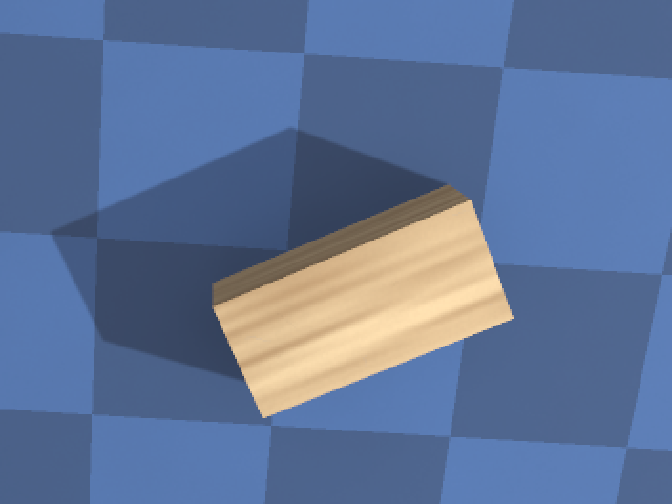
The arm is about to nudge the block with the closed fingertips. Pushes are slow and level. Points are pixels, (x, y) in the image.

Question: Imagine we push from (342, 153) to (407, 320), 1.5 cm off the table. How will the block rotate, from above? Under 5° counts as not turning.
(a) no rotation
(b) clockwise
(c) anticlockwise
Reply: b
